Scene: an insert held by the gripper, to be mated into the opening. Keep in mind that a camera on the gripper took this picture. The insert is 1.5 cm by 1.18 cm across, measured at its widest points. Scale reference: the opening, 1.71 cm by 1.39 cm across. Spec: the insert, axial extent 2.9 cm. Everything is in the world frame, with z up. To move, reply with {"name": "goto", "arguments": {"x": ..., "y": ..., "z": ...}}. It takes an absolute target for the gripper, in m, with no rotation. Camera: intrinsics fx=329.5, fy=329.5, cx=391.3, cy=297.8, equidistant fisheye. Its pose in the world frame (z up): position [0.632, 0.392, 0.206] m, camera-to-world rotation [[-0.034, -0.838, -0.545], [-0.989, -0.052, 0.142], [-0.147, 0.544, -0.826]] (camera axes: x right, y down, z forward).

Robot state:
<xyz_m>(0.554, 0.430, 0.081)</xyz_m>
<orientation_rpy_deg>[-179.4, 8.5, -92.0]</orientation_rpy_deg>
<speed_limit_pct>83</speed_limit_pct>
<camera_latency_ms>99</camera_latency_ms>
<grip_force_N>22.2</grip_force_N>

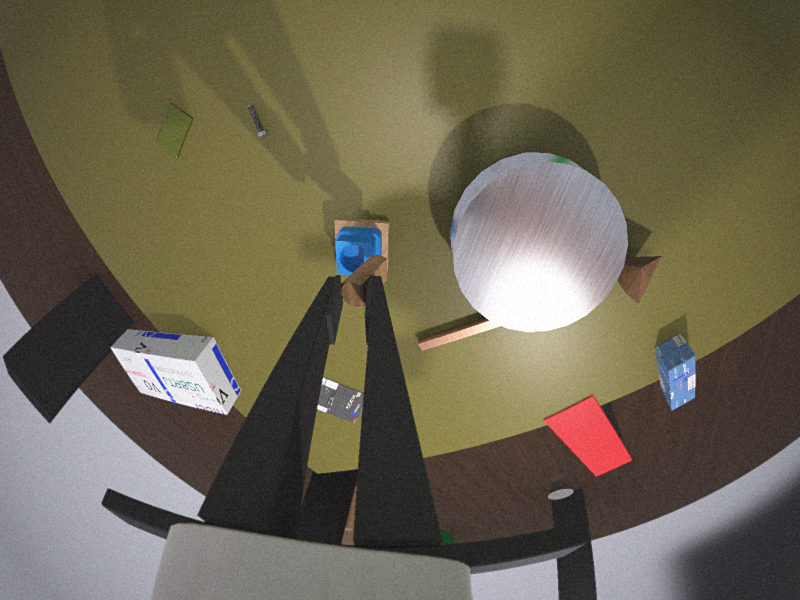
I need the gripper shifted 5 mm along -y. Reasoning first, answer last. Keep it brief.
Now at (0.554, 0.430, 0.081)
Move by (0.000, -0.005, 0.000)
x: 0.554 + 0.000 = 0.554
y: 0.430 - 0.005 = 0.425
z: 0.081 + 0.000 = 0.081
Final answer: {"name": "goto", "arguments": {"x": 0.554, "y": 0.425, "z": 0.081}}
